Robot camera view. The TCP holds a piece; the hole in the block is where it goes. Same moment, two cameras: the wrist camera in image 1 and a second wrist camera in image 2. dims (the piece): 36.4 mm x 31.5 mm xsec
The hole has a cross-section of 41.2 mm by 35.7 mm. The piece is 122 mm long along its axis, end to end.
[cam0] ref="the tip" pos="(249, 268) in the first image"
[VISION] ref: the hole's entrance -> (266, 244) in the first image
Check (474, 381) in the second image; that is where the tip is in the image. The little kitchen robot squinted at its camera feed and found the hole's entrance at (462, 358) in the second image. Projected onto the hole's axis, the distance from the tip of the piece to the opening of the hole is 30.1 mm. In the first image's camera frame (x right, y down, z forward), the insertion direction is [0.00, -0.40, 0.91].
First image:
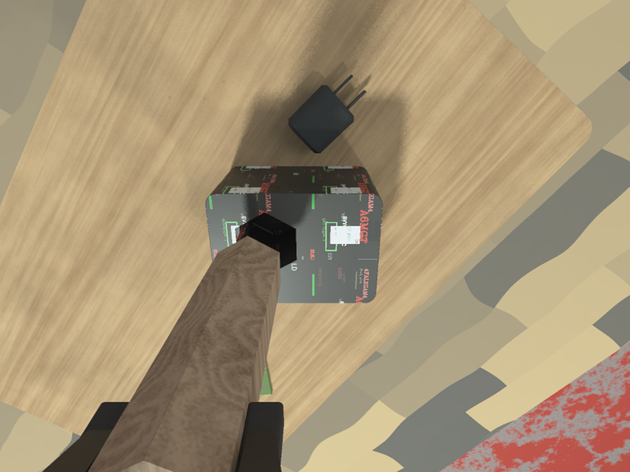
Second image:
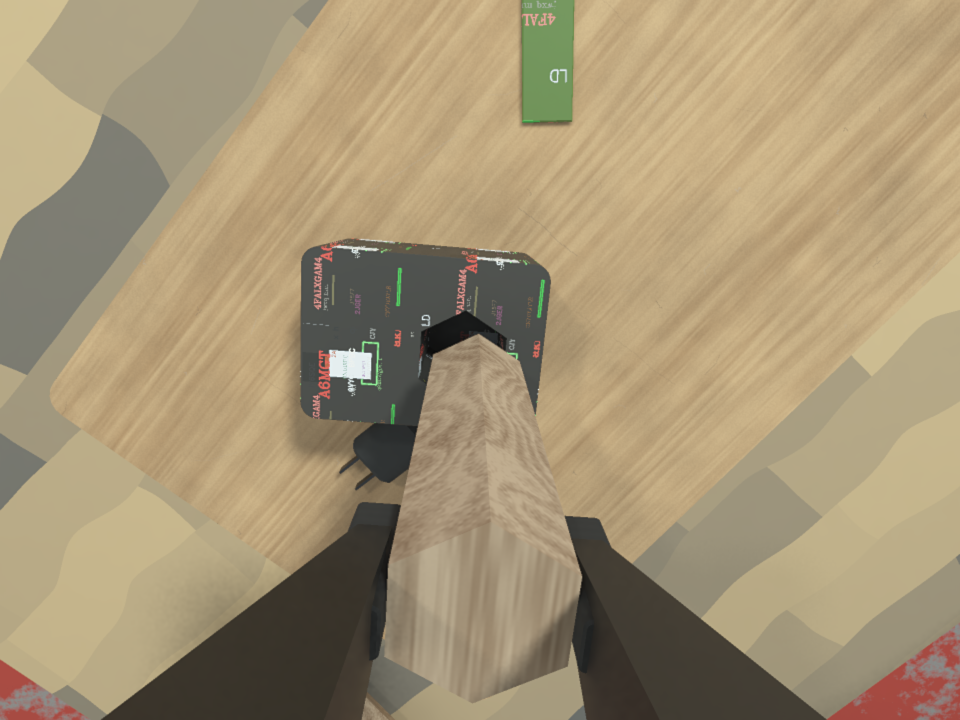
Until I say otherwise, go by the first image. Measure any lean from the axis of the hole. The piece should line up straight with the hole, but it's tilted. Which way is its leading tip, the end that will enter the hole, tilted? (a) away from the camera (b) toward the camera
a
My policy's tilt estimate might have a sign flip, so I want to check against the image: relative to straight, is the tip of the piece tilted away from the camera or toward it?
The tip is tilted away from the camera.
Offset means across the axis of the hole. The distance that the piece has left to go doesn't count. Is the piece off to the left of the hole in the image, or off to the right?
It's off to the left.
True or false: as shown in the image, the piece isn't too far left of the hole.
False
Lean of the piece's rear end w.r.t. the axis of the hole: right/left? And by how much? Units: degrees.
left, 1 degree
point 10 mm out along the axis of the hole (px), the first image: (264, 252)
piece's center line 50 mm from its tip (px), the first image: (228, 325)
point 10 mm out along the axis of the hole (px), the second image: (461, 364)
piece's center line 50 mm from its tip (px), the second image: (476, 437)
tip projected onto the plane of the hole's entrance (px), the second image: (474, 360)
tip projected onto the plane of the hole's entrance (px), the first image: (257, 243)
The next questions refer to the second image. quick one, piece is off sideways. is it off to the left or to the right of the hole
to the right
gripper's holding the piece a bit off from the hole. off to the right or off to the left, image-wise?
to the right
